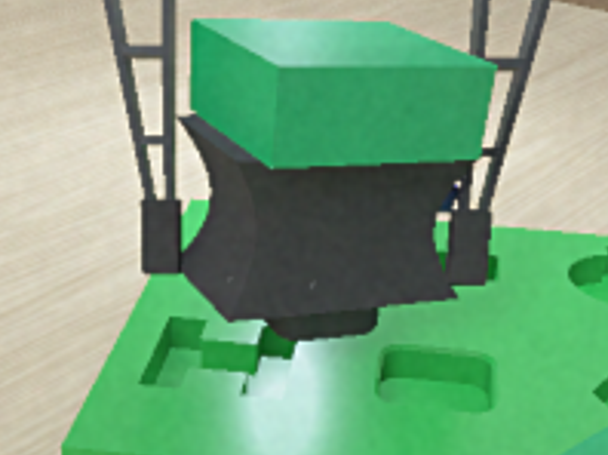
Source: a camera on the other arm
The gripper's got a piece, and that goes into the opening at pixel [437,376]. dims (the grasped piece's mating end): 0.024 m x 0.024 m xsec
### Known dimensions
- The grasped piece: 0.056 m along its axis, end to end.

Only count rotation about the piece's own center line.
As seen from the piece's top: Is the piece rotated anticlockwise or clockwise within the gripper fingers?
Anticlockwise

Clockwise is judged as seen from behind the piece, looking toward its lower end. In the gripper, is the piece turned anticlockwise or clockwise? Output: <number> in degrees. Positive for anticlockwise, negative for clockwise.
26

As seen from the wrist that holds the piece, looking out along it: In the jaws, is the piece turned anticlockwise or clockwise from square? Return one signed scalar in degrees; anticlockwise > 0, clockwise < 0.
26
